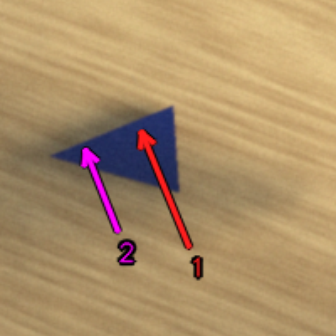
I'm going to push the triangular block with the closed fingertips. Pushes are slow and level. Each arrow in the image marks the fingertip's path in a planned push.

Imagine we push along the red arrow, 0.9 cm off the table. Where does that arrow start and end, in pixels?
From (188, 246) to (141, 132)

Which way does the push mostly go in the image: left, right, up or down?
up

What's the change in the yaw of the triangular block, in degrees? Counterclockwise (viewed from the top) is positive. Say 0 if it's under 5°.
49
